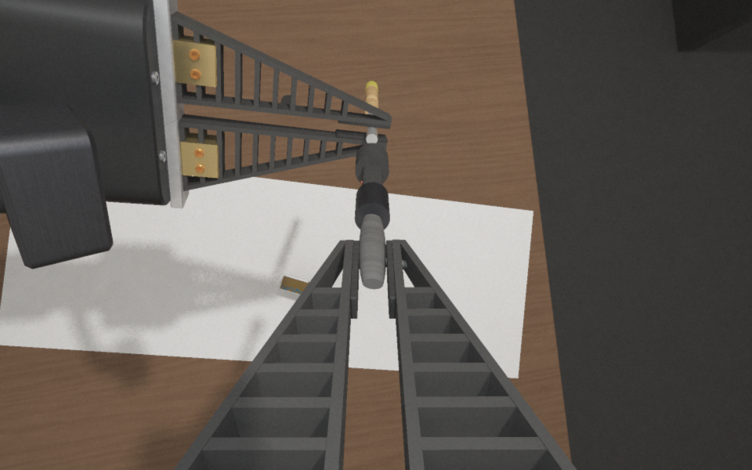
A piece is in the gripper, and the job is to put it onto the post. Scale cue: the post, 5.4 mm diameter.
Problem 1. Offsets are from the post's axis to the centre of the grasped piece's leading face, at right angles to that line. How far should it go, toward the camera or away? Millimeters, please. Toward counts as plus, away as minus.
-1.2 mm

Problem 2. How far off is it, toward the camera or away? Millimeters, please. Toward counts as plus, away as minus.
+1.2 mm
